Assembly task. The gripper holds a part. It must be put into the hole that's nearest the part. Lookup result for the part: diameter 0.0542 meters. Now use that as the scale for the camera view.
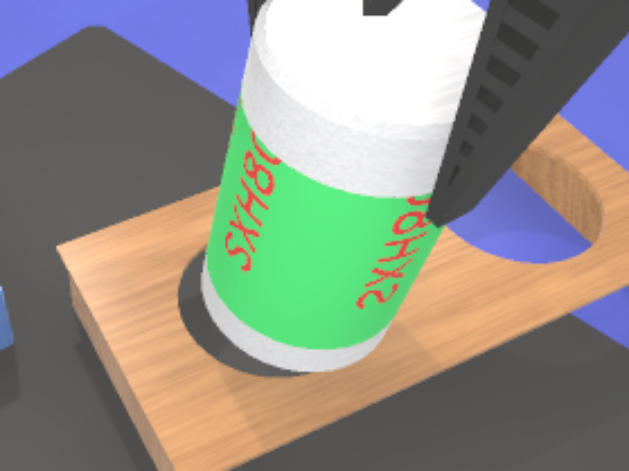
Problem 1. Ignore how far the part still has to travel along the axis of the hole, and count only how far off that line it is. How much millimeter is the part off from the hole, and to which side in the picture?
6.9 mm to the right

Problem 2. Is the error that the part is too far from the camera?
No

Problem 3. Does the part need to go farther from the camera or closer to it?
Farther from the camera, by 5.9 mm.

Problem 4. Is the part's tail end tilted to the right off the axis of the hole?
yes

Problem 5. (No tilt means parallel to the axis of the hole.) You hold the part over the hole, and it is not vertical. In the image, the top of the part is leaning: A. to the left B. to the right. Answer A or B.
B
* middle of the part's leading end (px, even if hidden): (294, 292)
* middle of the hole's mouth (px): (268, 297)
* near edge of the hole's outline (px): (252, 374)
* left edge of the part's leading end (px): (209, 270)
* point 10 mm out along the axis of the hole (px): (272, 278)
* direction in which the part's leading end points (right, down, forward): [-0.04, 0.62, 0.78]
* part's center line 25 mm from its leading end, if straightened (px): (306, 237)
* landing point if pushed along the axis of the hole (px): (288, 318)
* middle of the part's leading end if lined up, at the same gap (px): (273, 272)
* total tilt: 4°
